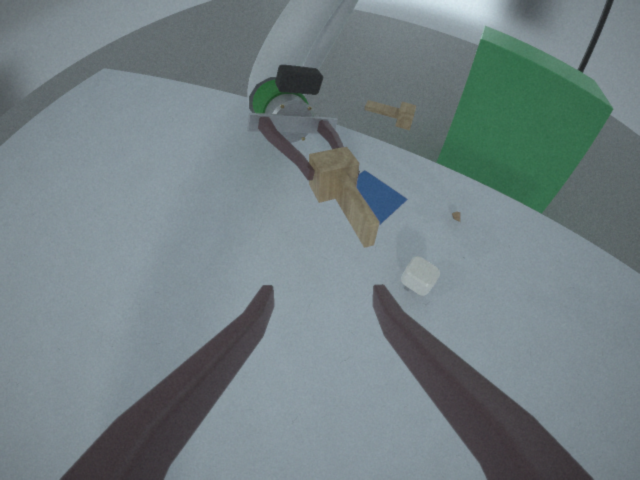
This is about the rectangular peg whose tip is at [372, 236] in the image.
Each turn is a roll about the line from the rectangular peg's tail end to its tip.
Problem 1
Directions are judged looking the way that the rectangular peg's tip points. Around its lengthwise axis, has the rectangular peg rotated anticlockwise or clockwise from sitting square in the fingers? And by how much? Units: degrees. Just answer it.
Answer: Clockwise, 14°
